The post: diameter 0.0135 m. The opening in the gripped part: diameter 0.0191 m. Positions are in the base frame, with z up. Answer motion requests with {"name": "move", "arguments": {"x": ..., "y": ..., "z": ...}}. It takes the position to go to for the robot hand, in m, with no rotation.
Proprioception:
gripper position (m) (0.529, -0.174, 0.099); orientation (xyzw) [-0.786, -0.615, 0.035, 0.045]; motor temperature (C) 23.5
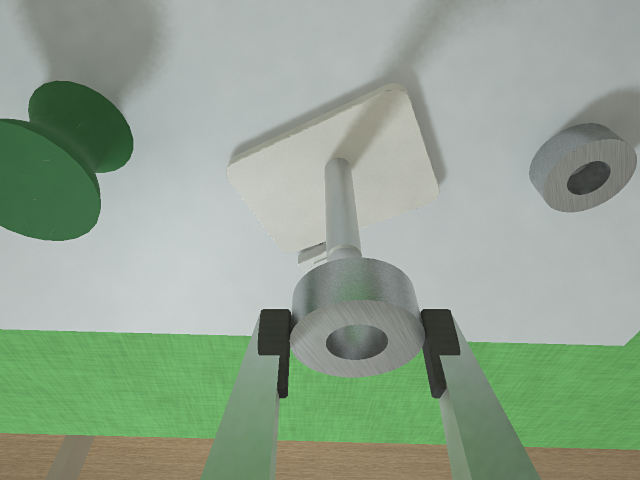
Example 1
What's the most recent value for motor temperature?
23.5 C
